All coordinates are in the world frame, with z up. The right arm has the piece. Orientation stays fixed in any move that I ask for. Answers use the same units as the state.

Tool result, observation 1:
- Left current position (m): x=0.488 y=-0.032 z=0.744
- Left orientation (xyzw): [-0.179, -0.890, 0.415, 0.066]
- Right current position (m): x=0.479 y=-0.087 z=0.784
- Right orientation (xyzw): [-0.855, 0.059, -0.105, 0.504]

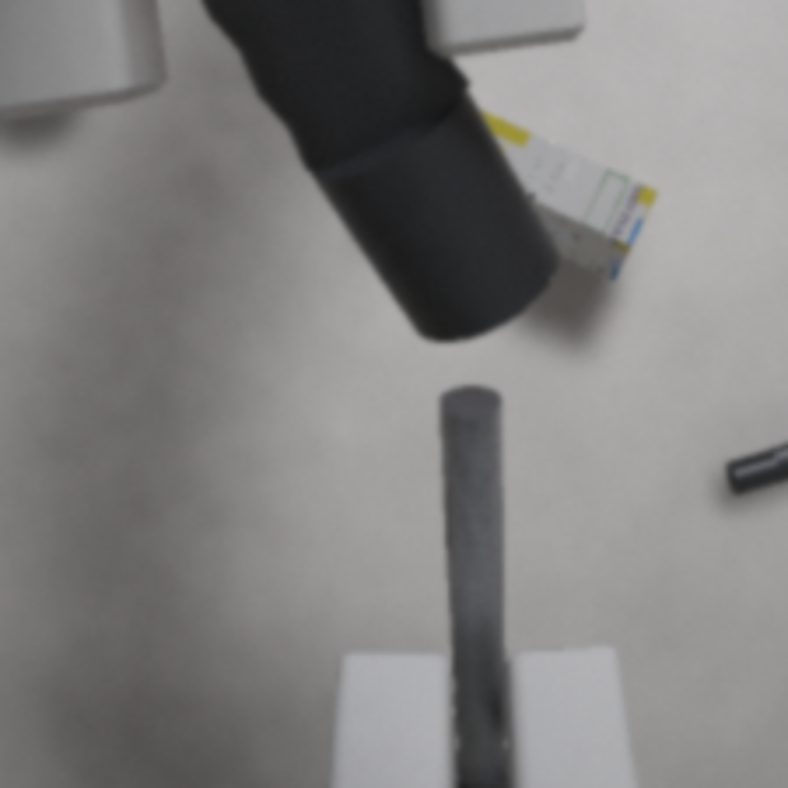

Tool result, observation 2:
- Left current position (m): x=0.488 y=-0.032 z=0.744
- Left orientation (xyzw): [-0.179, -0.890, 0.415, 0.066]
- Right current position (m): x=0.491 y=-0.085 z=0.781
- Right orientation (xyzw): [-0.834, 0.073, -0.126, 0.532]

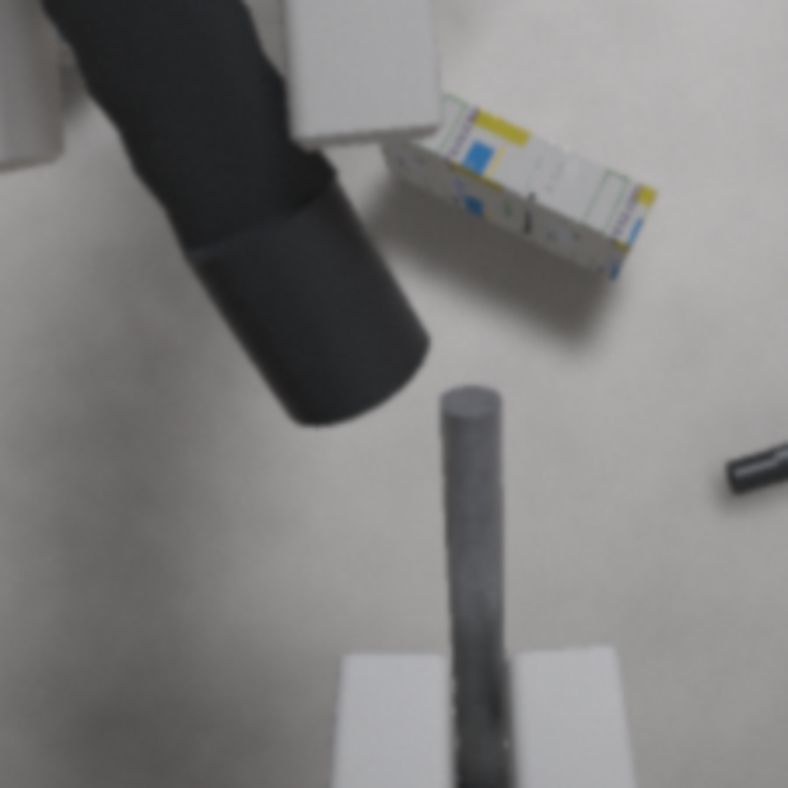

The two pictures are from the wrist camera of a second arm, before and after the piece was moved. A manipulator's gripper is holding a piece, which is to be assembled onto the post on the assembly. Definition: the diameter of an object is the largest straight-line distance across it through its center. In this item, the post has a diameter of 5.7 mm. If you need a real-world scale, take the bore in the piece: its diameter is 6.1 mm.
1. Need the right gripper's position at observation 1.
x=0.479 y=-0.087 z=0.784
